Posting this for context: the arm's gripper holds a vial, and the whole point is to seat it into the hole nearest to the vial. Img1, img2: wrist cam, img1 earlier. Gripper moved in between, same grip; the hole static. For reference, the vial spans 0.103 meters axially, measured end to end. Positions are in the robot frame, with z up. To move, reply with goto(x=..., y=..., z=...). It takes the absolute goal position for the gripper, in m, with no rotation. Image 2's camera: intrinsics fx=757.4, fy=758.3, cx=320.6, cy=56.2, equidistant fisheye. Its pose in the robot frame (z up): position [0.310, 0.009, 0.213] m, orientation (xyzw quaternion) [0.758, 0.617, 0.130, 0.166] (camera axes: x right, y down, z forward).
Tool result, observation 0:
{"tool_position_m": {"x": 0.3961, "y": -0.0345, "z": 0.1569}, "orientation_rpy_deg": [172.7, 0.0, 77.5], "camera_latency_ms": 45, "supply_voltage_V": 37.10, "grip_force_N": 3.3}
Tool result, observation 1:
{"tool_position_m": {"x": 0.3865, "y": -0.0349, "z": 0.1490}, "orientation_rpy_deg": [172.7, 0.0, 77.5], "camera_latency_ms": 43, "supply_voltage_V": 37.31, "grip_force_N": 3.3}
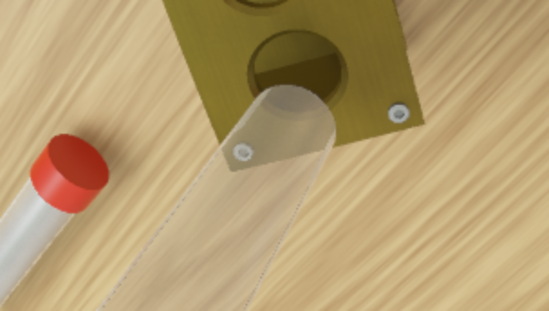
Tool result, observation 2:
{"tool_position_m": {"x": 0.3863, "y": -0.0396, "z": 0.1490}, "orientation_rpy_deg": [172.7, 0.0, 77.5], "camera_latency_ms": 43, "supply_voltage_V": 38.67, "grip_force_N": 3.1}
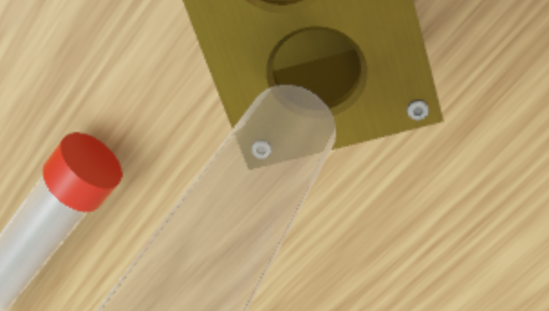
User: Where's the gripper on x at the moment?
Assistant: 0.3863

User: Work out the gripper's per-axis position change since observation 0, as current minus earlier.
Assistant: {"x": -0.0098, "y": -0.0051, "z": -0.0079}
